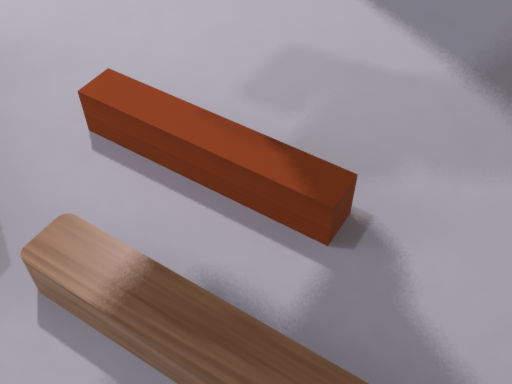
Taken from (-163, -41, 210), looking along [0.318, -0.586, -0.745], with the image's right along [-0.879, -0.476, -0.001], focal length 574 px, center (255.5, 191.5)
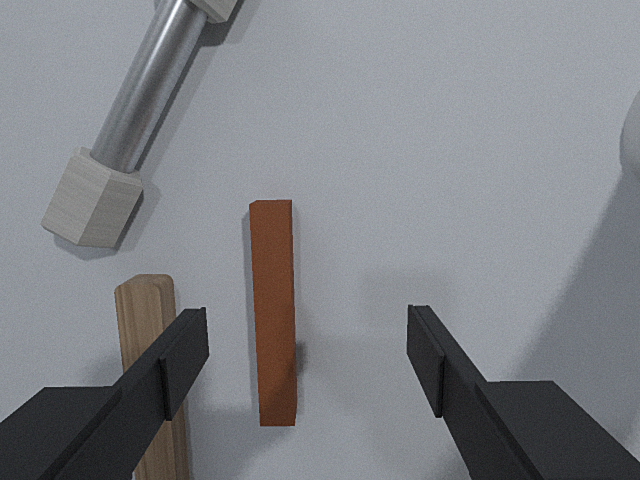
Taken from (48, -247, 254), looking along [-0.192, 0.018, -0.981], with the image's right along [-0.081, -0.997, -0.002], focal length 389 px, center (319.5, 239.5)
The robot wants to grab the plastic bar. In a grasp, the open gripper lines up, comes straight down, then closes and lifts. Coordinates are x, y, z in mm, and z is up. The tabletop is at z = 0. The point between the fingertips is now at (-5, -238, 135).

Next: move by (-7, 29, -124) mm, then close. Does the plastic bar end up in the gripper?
Yes.
